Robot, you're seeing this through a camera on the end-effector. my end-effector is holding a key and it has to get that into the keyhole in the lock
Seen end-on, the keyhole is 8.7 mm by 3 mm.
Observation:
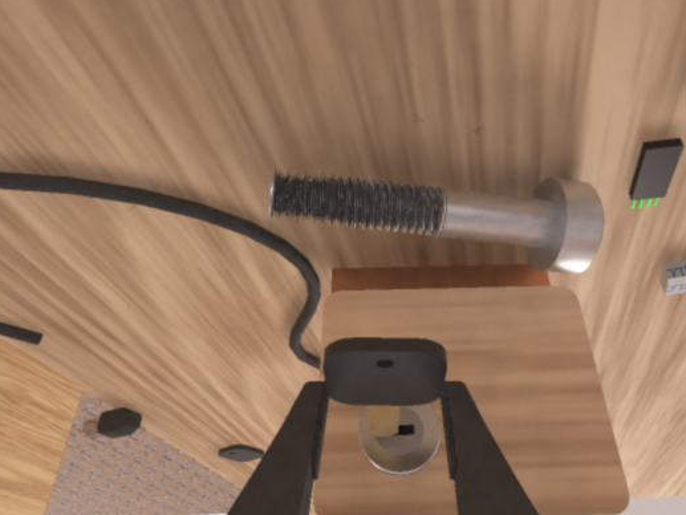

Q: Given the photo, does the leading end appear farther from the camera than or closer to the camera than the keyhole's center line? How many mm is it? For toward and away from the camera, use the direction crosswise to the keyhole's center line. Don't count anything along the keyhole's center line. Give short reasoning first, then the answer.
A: Leading end at [383, 432], keyhole at [399, 429]
Gap along the axis ≈ 2.5 mm
Pushed straight in, it lands at [383, 435]
Its miss has a component of 5.4 px closer to the camera
Scale that way ≈ 3.54 px/mm
Offset = 5.4 / 3.54 = 1.5 mm
=> Closer, 1.5 mm
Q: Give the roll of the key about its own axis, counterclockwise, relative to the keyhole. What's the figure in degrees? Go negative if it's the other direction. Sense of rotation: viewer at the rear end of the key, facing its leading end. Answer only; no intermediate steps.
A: -2
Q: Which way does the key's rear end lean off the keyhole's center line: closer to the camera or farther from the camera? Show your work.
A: If it were straight, the key would be seen about 18° from end-on
It's seen about 21° from end-on
Its rear end leans 21 - 18 = 3° farther from the camera, so its leading end points closer to the camera
=> Farther
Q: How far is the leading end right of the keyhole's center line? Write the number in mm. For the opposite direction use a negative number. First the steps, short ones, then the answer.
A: Leading end at [383, 432], keyhole at [399, 429]
Gap along the axis ≈ 2.5 mm
Pushed straight in, it lands at [383, 435]
Its miss has a component of 16.1 px left
Scale that way ≈ 3.49 px/mm
Offset = 16.1 / 3.49 = 4.6 mm
=> -4.6
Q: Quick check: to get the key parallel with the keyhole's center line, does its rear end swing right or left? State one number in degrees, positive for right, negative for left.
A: -1
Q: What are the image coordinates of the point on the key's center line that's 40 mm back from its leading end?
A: [385, 365]
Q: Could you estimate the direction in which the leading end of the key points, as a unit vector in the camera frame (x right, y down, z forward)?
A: [-0.02, 0.65, 0.76]
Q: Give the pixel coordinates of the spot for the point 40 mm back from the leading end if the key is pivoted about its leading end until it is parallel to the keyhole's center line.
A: [381, 375]
